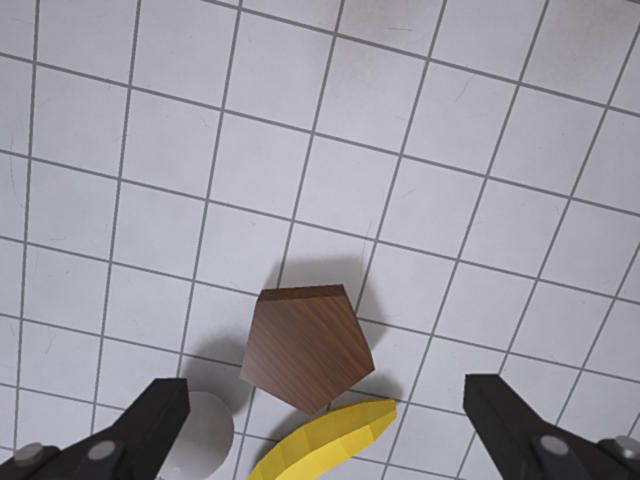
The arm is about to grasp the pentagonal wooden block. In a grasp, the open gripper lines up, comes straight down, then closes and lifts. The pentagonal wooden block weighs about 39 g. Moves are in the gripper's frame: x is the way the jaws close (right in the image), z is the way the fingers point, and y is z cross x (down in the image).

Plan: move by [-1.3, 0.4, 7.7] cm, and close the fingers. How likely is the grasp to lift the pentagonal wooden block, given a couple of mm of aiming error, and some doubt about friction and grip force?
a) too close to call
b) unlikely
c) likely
b

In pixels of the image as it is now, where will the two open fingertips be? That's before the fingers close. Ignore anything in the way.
[219, 302] and [376, 300]
